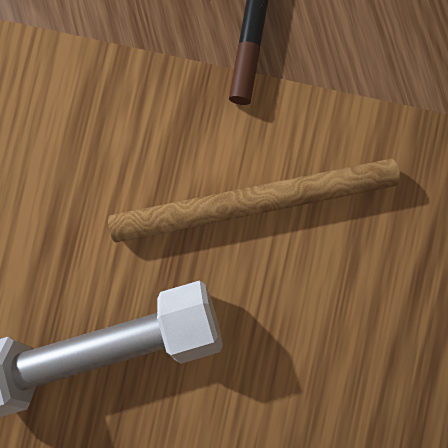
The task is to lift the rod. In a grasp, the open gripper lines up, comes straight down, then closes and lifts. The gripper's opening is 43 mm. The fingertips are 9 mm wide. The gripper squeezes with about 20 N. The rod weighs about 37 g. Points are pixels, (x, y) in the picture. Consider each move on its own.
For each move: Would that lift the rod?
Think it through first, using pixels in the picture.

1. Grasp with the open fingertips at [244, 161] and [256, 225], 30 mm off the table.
Way in: clear.
Between the pads: nothing. They close 11 mm short of it.
Answer: No

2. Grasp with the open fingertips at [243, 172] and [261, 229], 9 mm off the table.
Way in: clear.
The fingers overlap it by 11 mm from their tips.
Width at the pads: 20 mm
Once gripped, the pads press on it about 5° from head-on.
Weight: about 37 g
Center of mass: [253, 200], 1 mm horizontally from the middle of where it's gripped
The pads can hold that.
Answer: Yes
